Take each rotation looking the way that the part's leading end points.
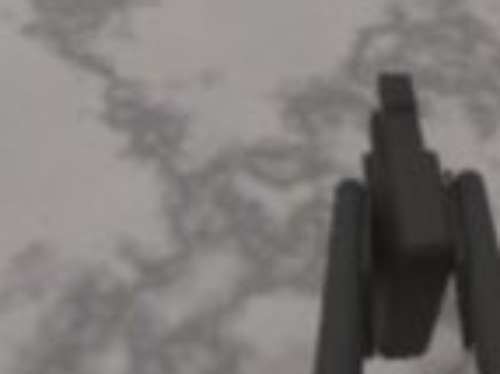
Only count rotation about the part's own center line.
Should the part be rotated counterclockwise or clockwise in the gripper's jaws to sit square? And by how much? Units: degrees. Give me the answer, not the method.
counterclockwise, 11 degrees

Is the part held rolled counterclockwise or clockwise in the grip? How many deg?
clockwise, 11 degrees

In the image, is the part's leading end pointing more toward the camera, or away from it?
away
